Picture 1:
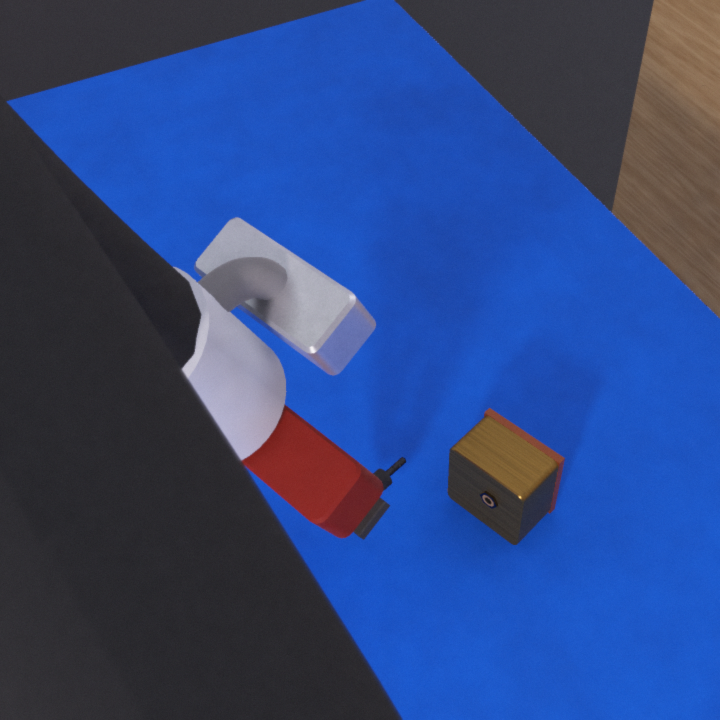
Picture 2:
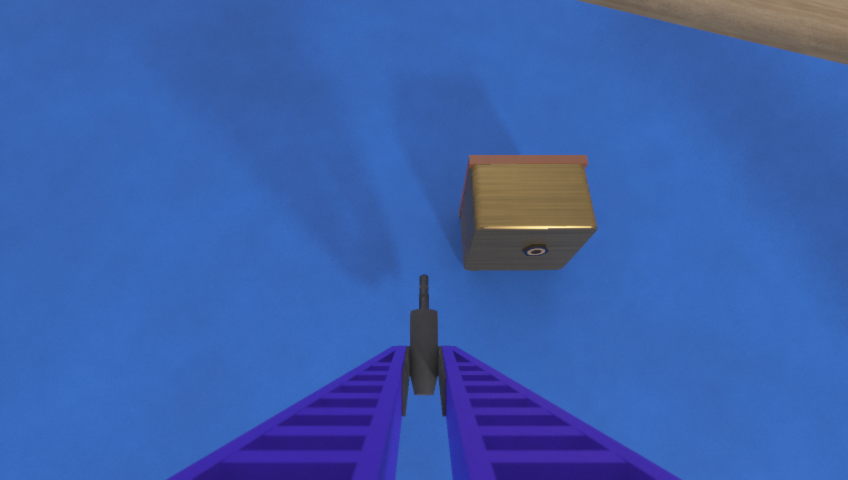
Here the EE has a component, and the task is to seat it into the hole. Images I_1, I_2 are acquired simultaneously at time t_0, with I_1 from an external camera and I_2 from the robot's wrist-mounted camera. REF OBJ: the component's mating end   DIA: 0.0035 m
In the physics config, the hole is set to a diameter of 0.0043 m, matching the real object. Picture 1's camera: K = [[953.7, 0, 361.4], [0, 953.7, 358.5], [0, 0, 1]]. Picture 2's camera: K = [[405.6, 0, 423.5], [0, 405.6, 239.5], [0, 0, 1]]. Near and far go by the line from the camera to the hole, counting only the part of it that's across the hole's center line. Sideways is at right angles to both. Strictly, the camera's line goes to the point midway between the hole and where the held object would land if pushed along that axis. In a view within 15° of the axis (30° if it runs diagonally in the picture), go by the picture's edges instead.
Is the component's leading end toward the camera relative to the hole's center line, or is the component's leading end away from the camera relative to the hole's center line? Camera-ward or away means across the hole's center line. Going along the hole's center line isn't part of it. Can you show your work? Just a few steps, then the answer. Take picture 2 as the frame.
Picture 2: tip at (423, 275), hole at (536, 251)
Picture 1: tip at (404, 459), hole at (488, 500)
Let g be the gap along the axis, d the offset away from picture 2's camera, and s the offset to the right in picture 2
s ≈ -43.4 mm
In picture 2 it looks 3.8 mm out along the axis: 0.93 g + 0.37 d + 0.05 s = 3.8
In picture 1 it looks -43.2 mm across the axis (down is positive): 0.49 d + 0.87 s = -43.2
Solving: g = 10.8 mm, d = -11.1 mm
=> toward
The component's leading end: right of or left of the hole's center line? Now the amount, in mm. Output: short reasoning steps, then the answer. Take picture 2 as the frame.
Tip at (423, 275), hole at (536, 251)
Gap along the axis ≈ 10.9 mm
Pushed straight in, it lands at (423, 249)
Its miss has a component of 111.9 px left
Scale that way ≈ 2.58 px/mm
Offset = 111.9 / 2.58 = 43.4 mm
=> left, 43.4 mm
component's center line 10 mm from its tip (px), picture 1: (390, 471)
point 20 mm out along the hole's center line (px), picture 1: (461, 527)
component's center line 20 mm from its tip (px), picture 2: (423, 328)
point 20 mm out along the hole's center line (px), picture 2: (542, 300)
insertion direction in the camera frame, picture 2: [-0.01, -0.91, 0.42]
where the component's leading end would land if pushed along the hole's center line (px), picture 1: (418, 446)
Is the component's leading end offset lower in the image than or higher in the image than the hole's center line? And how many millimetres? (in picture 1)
higher, 42.5 mm
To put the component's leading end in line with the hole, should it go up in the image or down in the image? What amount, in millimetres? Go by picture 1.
down, 42.5 mm
